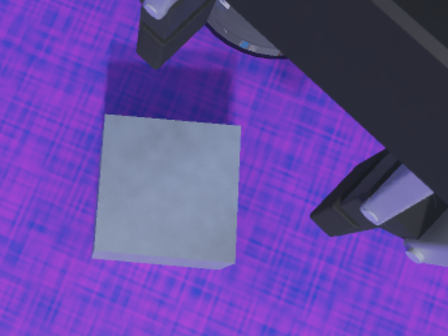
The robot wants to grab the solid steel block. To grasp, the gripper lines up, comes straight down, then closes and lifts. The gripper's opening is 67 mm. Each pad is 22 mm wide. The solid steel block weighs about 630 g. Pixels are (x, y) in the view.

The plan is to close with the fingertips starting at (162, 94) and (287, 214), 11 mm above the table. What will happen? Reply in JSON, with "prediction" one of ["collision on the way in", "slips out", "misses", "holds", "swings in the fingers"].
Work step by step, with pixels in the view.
Way in: clear.
The fingers overlap it by 21 mm from their tips.
They meet a corner or a slope.
That's too steep for friction to hold.
Answer: {"prediction": "slips out"}
